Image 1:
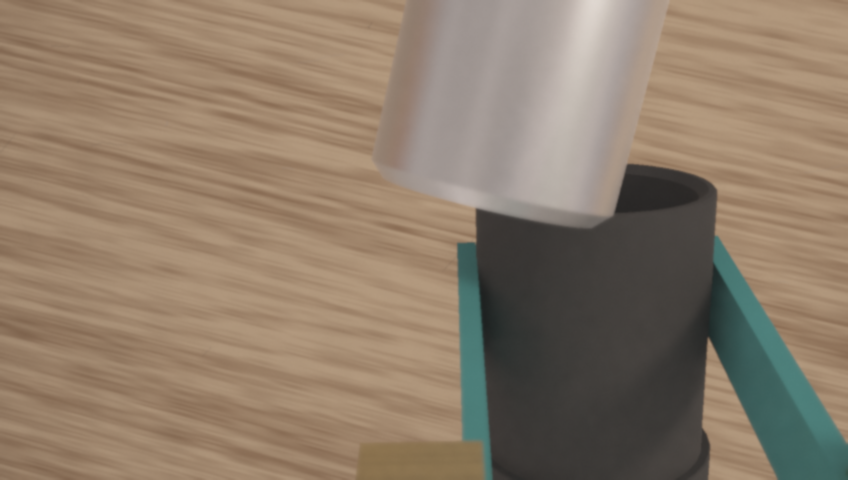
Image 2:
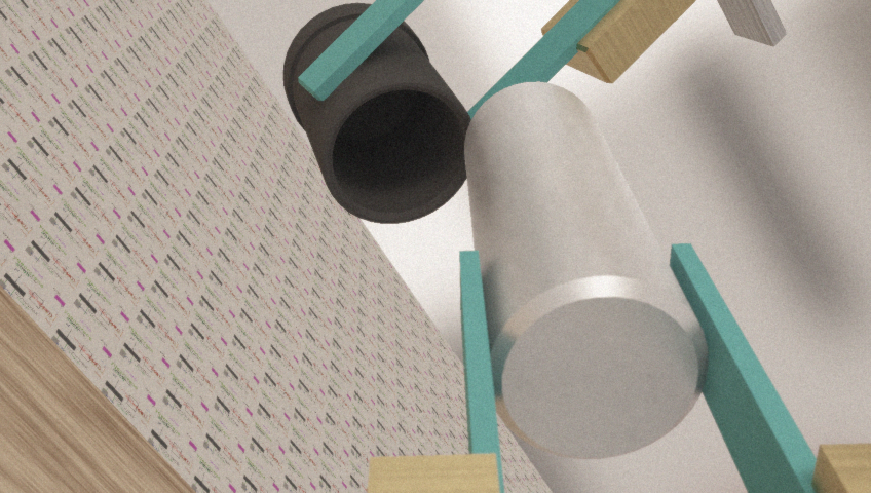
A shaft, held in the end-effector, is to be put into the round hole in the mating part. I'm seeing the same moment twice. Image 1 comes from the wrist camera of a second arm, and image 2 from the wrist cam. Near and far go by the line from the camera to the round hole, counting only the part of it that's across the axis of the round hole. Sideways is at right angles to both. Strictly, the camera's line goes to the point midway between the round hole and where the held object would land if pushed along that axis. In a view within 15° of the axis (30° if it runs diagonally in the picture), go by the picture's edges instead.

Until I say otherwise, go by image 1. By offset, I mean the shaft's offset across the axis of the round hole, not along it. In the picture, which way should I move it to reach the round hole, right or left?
right
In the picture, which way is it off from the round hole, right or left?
left
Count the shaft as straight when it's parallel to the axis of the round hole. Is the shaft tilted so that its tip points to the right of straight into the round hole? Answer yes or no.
no
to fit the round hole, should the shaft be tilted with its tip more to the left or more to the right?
right
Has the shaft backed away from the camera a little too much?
No
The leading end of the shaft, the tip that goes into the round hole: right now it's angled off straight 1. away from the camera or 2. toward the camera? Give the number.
2
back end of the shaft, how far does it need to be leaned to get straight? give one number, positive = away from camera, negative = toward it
-10.5°
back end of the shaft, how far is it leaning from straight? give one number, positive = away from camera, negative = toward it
+10.5°
